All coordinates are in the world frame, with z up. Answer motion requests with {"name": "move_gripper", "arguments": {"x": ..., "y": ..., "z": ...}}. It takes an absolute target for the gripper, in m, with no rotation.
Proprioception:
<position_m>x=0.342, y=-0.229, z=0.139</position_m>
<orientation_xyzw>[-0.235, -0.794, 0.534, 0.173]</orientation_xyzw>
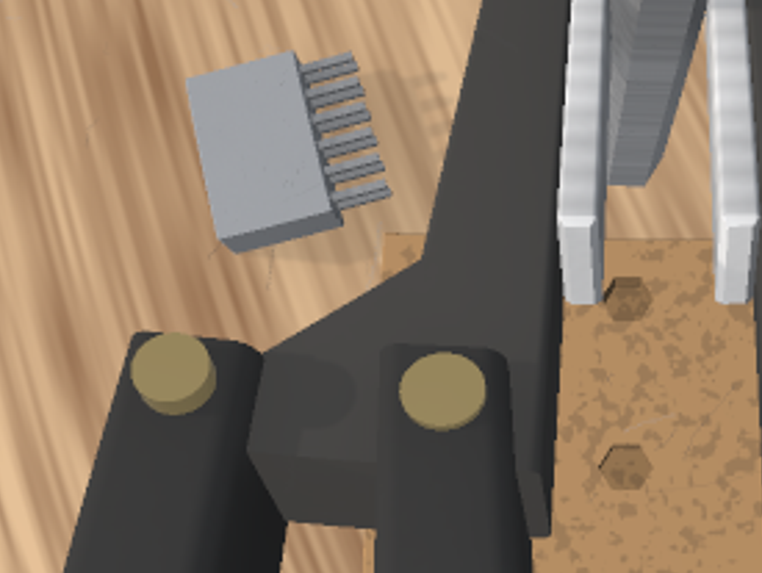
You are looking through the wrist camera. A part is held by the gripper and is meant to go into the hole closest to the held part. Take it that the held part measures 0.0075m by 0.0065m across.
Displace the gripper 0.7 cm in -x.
{"name": "move_gripper", "arguments": {"x": 0.335, "y": -0.229, "z": 0.139}}
